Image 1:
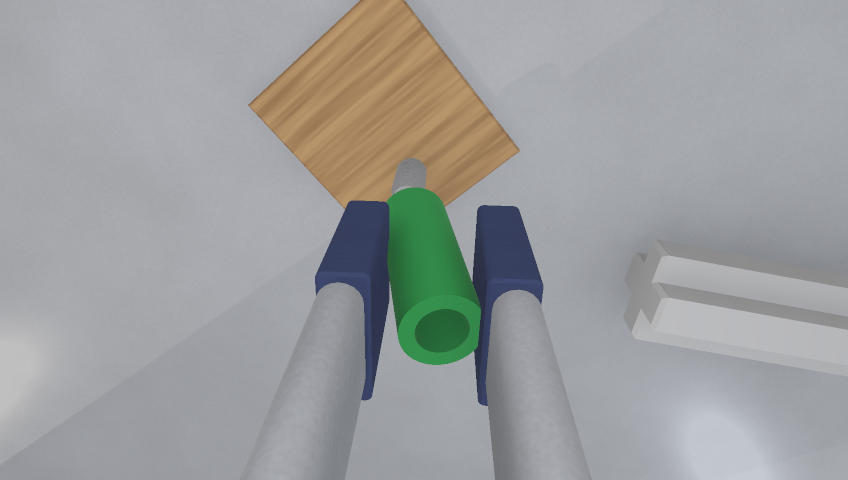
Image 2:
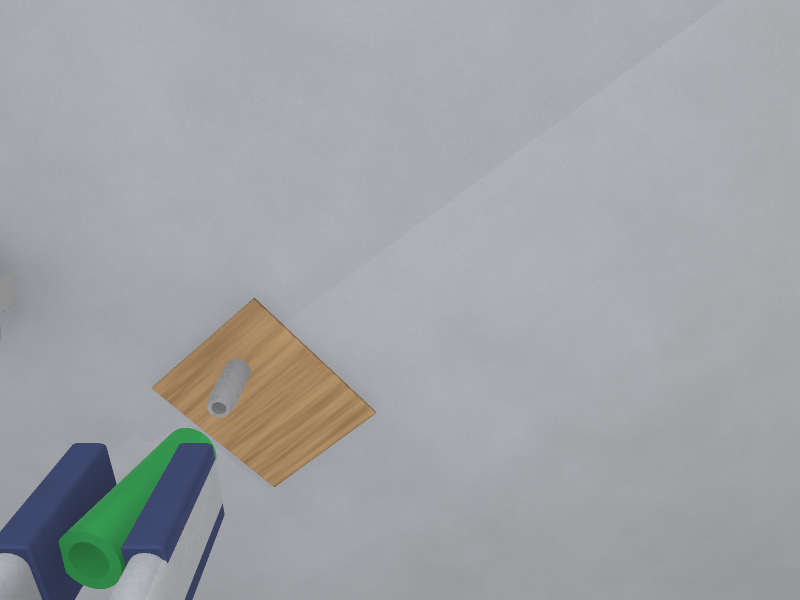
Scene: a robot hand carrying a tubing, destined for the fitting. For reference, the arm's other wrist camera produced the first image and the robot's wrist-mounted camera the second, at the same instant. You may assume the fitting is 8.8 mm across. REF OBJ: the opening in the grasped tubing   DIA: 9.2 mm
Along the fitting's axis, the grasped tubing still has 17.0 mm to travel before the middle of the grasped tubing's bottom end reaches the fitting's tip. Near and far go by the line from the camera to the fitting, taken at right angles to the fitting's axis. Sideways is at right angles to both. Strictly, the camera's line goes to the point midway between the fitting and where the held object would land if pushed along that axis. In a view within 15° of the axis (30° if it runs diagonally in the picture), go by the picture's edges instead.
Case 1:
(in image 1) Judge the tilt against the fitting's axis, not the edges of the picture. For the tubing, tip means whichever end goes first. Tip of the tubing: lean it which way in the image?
Right

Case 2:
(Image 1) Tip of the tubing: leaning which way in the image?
Left

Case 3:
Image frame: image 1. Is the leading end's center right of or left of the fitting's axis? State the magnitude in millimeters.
2 mm right

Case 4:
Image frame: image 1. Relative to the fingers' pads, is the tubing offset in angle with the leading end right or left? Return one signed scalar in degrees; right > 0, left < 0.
-10

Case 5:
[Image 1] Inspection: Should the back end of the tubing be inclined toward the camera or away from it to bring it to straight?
The back end should be inclined 5° toward the camera.

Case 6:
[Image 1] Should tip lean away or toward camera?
away

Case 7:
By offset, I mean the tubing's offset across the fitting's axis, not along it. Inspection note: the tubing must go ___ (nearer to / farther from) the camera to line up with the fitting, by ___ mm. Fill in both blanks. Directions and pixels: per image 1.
Farther from, 2 mm

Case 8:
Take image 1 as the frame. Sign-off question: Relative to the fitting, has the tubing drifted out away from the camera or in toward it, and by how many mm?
In toward the camera, 2 mm
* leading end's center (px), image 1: [413, 216]
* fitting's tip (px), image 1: [406, 198]
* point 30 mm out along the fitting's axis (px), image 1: [397, 249]
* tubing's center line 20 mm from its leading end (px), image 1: [425, 264]
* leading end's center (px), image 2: [191, 450]
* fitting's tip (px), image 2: [218, 408]
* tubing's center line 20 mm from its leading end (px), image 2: [147, 497]
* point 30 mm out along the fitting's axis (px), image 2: [182, 478]
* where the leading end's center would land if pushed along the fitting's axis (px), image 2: [211, 413]
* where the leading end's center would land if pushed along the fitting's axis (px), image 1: [416, 191]

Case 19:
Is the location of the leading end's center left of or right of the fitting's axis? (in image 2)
left

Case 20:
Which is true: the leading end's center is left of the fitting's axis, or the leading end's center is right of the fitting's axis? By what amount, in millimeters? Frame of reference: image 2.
1 mm left

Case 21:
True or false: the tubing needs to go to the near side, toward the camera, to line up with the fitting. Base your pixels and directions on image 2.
True

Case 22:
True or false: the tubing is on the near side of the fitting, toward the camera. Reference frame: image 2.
False
